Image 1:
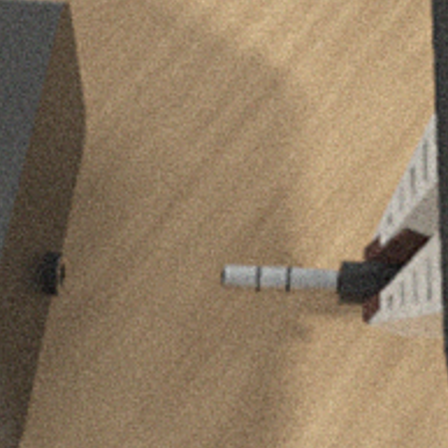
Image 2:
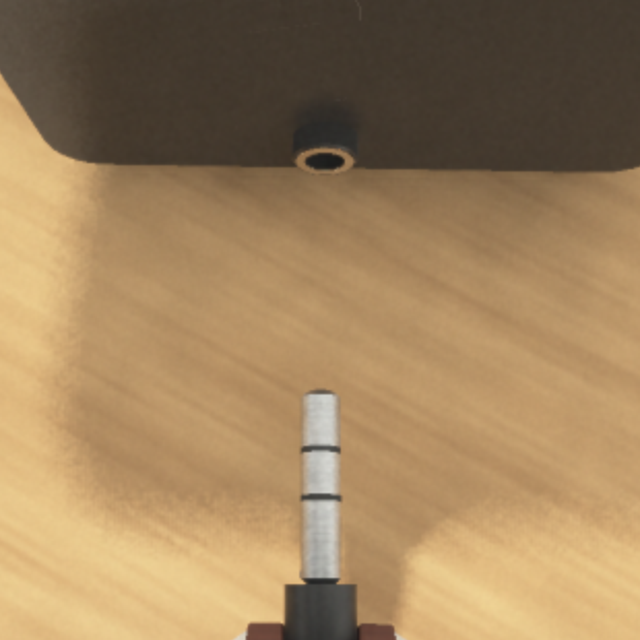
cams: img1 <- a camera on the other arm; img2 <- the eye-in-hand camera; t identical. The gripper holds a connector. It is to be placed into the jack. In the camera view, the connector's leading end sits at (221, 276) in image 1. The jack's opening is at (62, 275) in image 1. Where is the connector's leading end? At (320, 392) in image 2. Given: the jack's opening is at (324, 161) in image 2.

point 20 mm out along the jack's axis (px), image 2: (321, 270)
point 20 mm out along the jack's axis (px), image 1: (136, 282)
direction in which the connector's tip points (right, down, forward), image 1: [-0.99, -0.06, 0.11]
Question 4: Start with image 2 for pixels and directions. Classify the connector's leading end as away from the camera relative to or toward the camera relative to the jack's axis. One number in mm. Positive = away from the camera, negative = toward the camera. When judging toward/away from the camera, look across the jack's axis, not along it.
-6.5
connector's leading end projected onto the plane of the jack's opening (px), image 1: (59, 260)
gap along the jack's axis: 42.5 mm
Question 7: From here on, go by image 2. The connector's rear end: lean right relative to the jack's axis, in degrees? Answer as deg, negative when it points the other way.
2
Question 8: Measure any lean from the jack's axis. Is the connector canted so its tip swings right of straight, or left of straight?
Left
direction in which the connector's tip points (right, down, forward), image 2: [0.01, -0.98, 0.20]
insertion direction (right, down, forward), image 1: [-0.99, -0.11, 0.07]
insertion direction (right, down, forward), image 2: [0.04, -0.99, 0.15]
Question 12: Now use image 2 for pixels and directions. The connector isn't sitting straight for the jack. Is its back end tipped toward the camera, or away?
Toward
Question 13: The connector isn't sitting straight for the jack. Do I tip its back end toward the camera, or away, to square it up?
Away
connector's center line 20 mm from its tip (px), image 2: (320, 518)
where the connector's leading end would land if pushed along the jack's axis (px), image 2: (327, 143)
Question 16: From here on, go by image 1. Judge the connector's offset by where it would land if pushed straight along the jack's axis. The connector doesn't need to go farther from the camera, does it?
Yes, it does.
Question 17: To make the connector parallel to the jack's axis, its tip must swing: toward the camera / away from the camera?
toward
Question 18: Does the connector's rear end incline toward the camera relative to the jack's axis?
yes
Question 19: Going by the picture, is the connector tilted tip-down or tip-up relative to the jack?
tip-down
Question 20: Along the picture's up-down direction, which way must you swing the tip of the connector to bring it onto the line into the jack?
Upward
